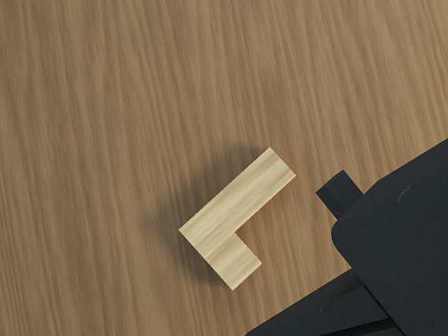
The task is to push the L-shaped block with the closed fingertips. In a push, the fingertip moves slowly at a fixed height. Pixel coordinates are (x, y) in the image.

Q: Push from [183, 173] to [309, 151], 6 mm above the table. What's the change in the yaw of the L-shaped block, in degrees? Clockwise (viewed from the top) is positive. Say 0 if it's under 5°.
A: 16
